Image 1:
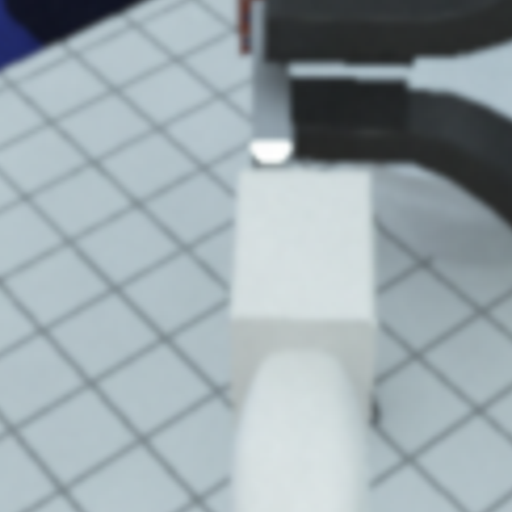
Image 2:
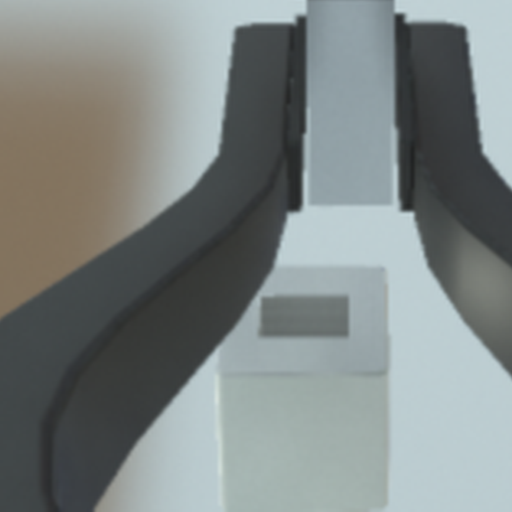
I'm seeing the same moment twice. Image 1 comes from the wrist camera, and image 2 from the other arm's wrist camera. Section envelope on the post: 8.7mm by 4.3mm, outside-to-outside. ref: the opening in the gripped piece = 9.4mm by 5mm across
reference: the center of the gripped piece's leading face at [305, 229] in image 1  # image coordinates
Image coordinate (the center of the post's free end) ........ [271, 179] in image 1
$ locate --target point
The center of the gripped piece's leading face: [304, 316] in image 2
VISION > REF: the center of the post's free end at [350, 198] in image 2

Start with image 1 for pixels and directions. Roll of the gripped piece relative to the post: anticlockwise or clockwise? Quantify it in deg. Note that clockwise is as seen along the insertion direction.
0°
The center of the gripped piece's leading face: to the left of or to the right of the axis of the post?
right
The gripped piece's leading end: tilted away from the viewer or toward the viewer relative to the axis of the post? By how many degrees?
0°
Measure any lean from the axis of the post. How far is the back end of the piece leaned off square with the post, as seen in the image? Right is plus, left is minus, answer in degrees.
-2°
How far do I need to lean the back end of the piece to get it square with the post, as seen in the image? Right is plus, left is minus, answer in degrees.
2°
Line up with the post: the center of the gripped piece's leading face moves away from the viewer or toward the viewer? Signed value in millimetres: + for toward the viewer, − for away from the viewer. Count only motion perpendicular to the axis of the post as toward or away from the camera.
-4.8
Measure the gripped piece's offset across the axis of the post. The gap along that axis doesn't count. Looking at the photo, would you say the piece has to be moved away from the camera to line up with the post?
Yes
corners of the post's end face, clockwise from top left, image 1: [260, 158], [281, 158], [280, 200], [261, 200]
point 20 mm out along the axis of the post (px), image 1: [272, 324]
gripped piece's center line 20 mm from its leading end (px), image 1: [301, 390]
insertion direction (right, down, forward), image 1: [-0.02, -0.69, 0.73]
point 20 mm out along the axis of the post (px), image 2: [350, 350]
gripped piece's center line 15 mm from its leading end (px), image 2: [306, 423]
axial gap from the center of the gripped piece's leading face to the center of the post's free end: 11.7 mm
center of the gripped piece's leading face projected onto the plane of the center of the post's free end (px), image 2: [303, 223]
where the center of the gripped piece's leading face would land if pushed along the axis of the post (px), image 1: [302, 147]
